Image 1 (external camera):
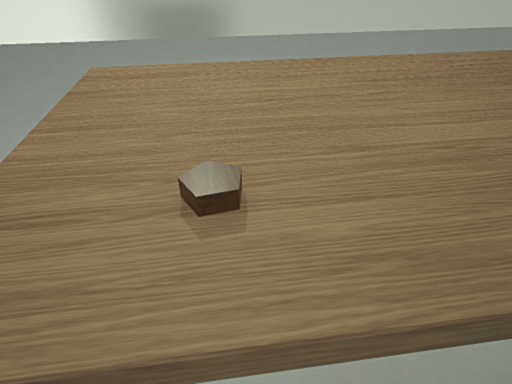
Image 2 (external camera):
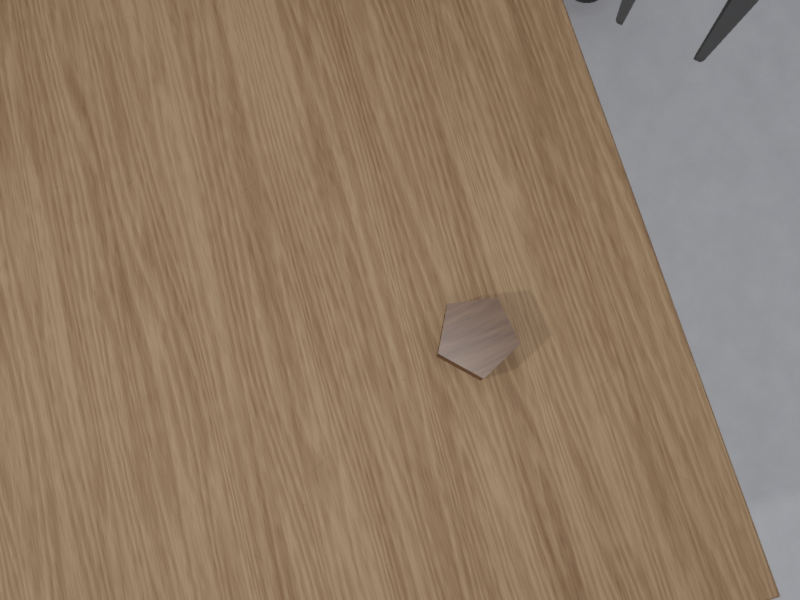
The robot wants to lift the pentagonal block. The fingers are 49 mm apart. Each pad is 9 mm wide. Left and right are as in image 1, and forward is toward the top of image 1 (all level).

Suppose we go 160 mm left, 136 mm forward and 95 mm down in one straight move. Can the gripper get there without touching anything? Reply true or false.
false
